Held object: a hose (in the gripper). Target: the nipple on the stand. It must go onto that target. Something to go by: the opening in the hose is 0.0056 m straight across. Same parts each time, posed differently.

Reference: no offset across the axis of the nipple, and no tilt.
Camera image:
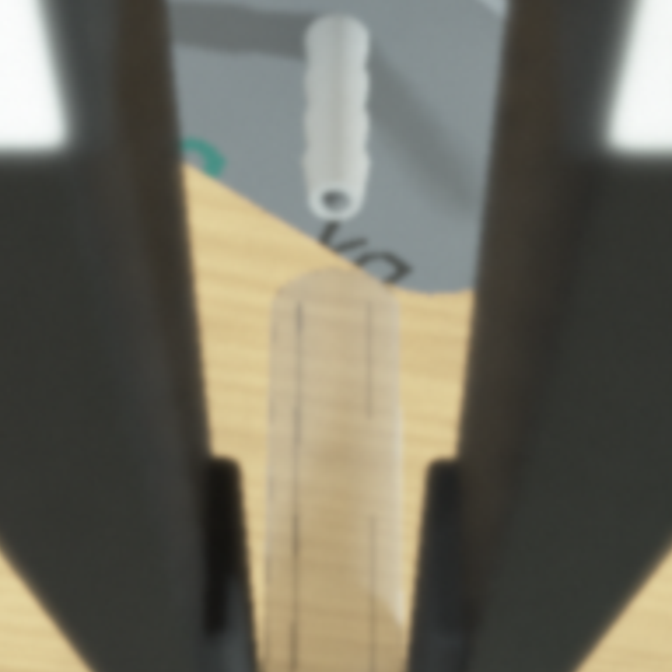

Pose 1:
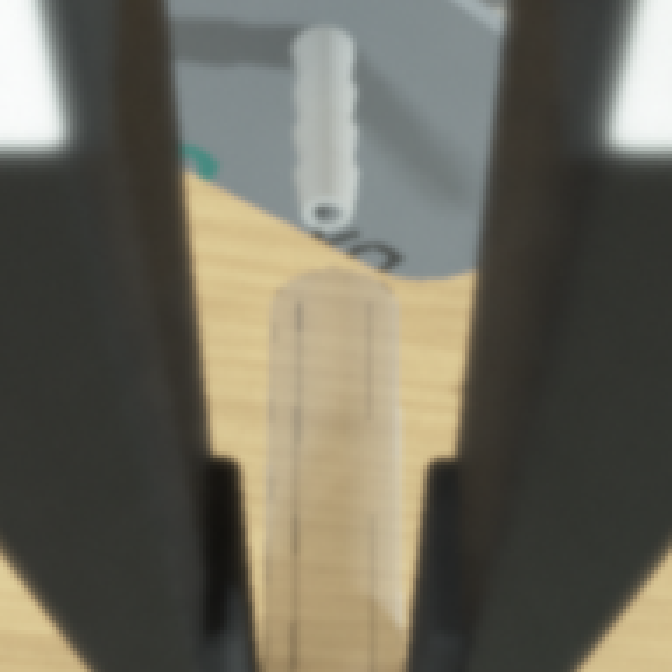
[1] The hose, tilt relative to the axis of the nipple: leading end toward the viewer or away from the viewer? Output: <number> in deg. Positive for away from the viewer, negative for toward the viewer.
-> 2.9

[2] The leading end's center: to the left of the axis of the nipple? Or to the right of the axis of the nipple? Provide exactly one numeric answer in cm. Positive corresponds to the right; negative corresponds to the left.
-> 0.0
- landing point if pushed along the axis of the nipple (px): (331, 178)
